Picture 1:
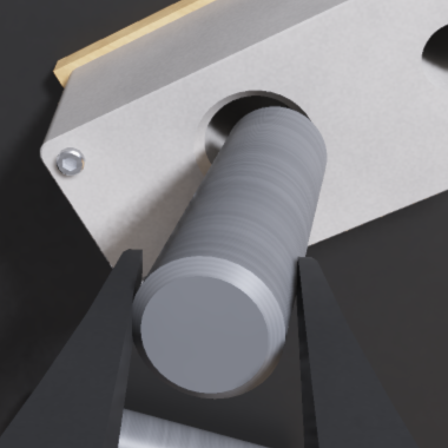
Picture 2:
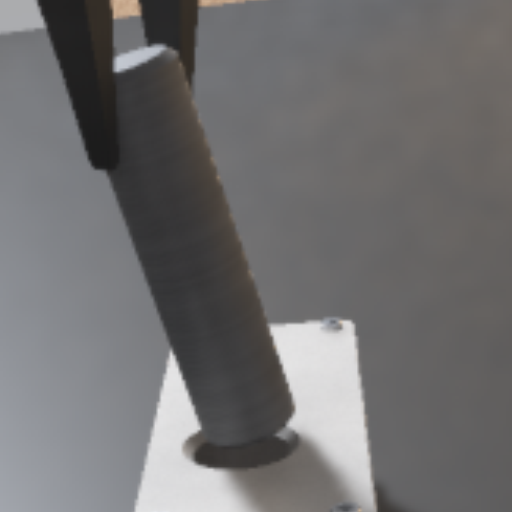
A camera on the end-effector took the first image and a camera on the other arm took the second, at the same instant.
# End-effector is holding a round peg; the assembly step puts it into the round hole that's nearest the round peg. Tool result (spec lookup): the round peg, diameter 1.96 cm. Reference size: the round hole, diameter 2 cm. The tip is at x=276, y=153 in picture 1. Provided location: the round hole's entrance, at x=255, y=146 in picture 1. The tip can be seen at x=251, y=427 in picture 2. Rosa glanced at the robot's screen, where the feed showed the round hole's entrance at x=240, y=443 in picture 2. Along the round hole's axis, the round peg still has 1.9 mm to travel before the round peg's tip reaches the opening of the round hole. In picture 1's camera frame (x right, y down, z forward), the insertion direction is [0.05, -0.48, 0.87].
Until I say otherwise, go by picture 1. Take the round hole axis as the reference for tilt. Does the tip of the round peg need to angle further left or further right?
Further left

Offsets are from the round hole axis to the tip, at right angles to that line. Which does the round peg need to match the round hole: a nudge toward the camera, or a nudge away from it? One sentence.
It needs a nudge toward the camera.

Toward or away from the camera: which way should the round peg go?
Toward the camera

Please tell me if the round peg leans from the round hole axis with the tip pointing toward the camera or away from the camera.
away

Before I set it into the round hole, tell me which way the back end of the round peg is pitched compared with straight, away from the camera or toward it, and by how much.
Toward the camera by 10.5°
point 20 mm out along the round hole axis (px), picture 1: x=256, y=197
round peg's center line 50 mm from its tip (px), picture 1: x=237, y=251
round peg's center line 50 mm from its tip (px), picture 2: x=172, y=201
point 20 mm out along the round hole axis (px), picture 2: x=232, y=351
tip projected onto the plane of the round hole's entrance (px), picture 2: x=252, y=436
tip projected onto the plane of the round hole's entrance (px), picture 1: x=276, y=149
